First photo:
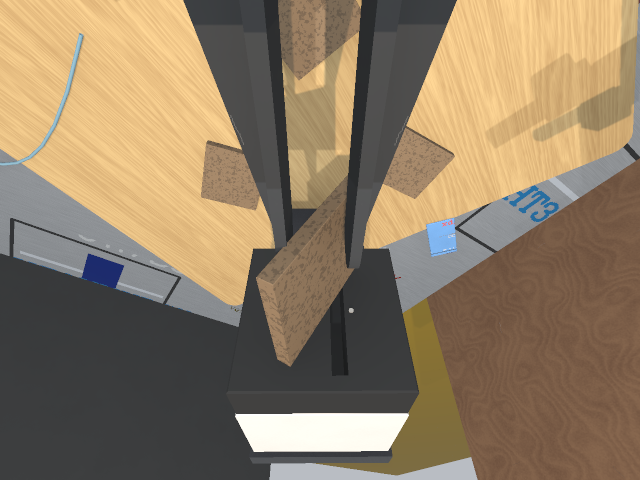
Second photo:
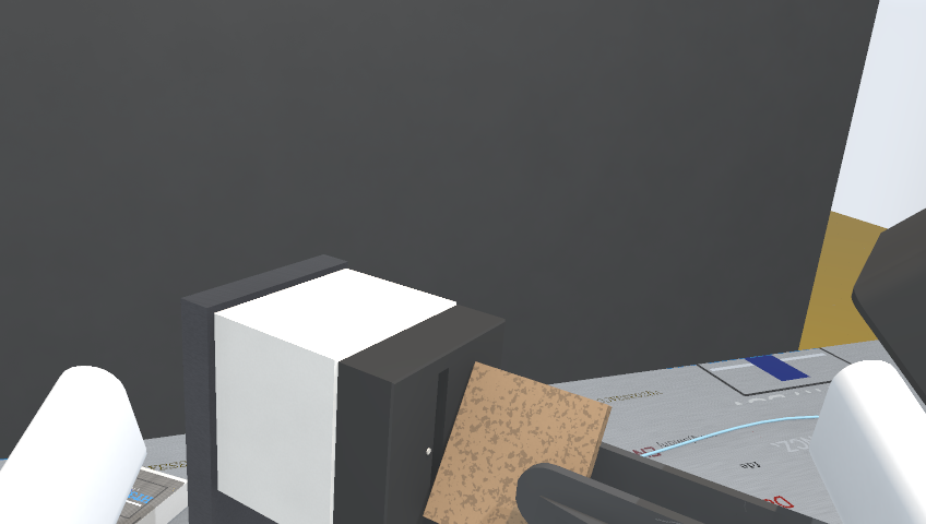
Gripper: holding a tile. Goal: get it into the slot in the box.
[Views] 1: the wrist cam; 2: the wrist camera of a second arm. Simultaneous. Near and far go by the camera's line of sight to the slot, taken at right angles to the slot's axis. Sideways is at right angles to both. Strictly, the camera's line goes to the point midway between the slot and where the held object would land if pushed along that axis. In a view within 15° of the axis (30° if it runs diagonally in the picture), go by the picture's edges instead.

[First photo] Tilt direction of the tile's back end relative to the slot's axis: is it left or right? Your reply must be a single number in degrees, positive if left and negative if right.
+2
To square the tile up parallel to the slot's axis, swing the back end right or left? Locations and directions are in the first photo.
Right
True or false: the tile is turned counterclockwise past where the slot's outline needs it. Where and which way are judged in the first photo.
False
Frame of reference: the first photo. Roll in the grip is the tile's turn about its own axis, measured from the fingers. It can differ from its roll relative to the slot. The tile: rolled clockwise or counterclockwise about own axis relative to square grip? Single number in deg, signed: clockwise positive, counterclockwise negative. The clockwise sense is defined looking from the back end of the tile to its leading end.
+30
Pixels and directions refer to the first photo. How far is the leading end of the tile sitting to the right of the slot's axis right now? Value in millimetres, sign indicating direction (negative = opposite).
-7
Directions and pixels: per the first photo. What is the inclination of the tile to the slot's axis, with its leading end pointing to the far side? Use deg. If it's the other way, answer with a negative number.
0
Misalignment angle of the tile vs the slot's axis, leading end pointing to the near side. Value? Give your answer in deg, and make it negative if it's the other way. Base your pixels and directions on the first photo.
0
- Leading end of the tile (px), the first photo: (321, 308)
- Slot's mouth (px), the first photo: (337, 310)
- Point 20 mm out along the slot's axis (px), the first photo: (339, 280)
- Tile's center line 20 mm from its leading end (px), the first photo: (319, 277)
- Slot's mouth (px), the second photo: (438, 443)
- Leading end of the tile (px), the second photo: (452, 438)
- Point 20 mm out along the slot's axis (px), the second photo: (490, 465)
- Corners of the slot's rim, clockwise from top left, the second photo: (438, 373), (449, 367), (437, 508), (427, 516)
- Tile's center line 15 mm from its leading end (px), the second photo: (491, 453)
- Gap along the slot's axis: 1 mm
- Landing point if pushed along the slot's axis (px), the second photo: (449, 436)
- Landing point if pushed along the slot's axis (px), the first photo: (321, 310)
